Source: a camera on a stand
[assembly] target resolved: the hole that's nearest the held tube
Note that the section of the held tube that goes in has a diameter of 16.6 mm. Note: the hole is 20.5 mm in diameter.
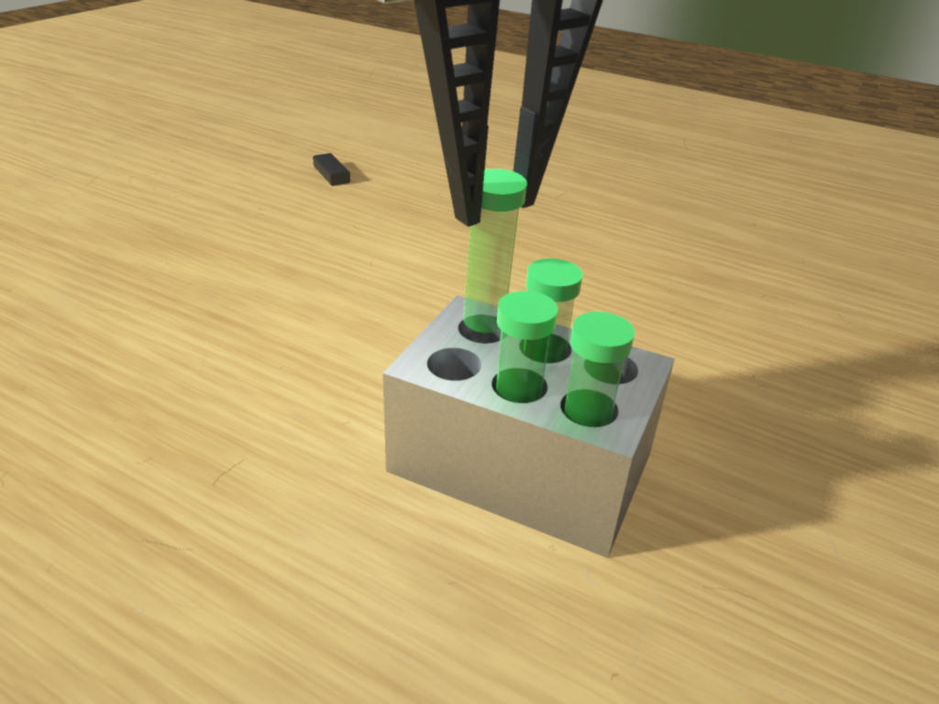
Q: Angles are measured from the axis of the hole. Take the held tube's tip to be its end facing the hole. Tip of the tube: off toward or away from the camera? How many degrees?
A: Away, 2°

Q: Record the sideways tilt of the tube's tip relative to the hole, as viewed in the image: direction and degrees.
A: Left, 2°

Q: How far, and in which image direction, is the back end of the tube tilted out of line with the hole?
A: 2° to the right

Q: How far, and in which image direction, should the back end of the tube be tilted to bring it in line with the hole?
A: 2° to the left
